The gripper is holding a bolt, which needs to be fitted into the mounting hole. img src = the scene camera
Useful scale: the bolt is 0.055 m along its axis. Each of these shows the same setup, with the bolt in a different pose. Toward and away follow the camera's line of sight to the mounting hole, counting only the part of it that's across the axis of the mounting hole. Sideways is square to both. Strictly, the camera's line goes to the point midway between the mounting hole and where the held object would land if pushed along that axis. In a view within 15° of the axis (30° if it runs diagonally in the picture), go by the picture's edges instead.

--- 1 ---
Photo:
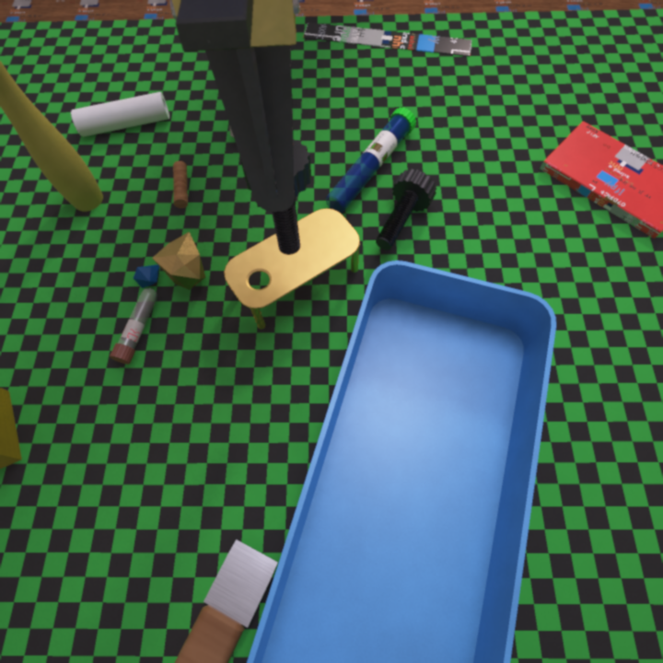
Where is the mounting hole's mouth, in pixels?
(258, 279)

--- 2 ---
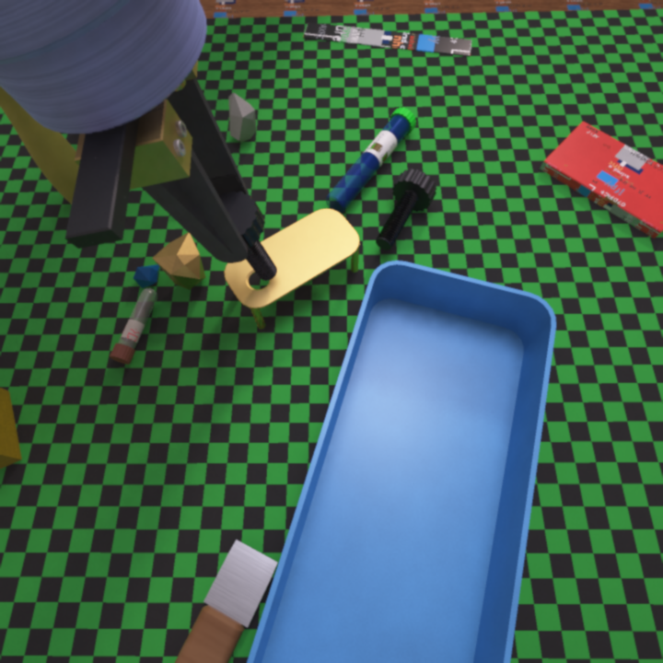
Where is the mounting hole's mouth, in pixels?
(258, 279)

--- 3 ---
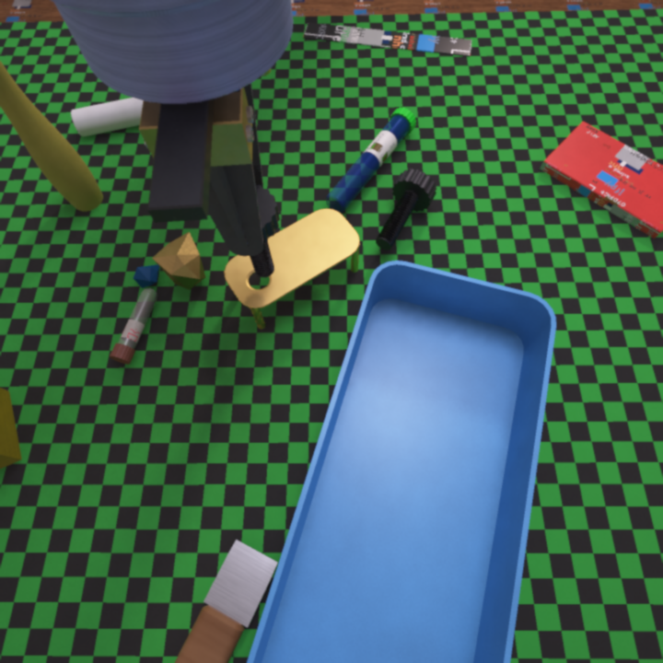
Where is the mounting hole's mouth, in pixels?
(258, 279)

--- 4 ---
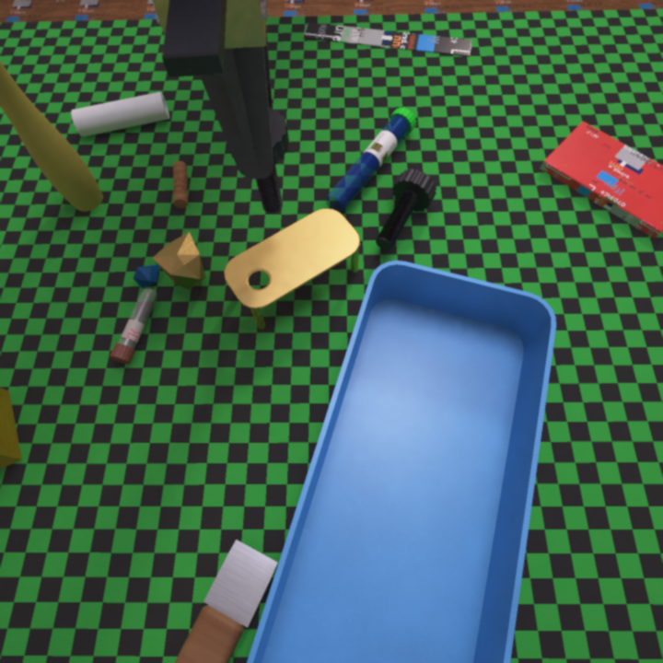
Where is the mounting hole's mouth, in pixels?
(258, 279)

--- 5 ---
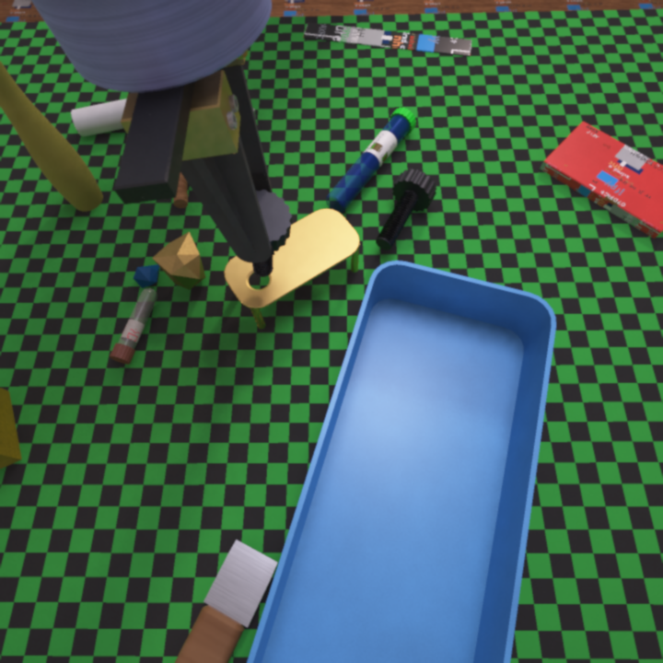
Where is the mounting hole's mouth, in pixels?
(258, 279)

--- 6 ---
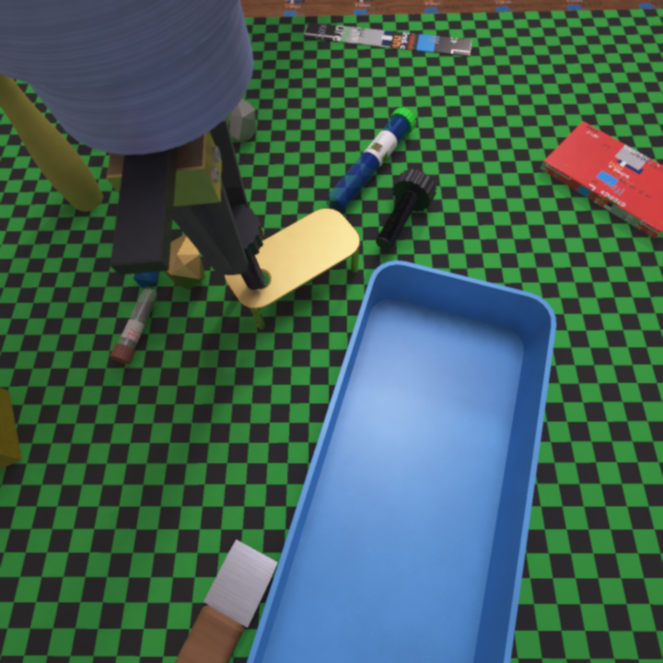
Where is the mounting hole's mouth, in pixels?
(258, 279)

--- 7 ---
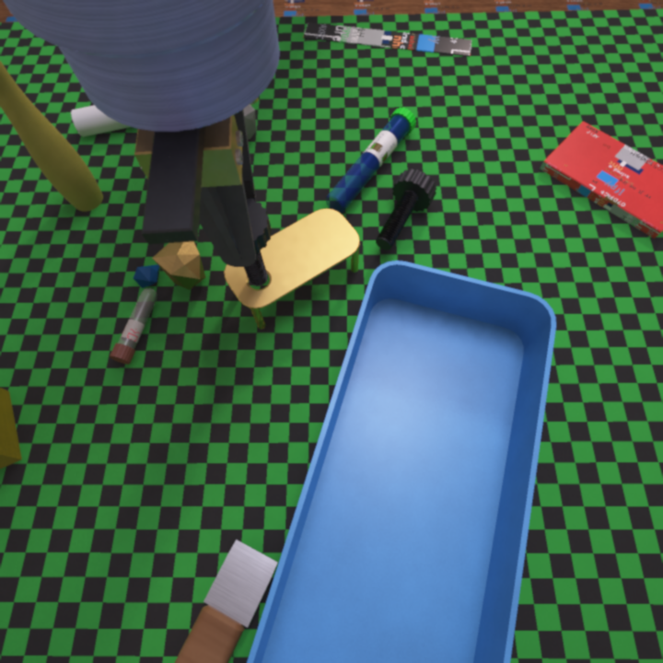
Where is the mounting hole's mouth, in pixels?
(258, 279)

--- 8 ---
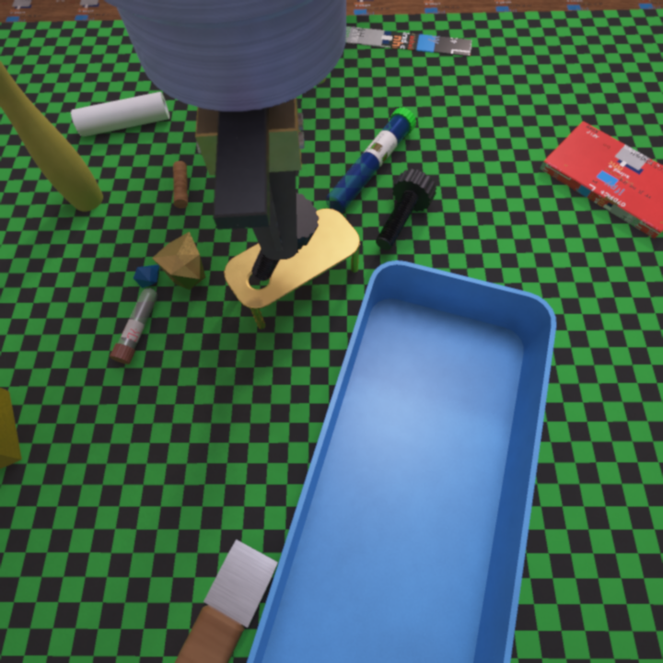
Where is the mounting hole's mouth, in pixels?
(258, 279)
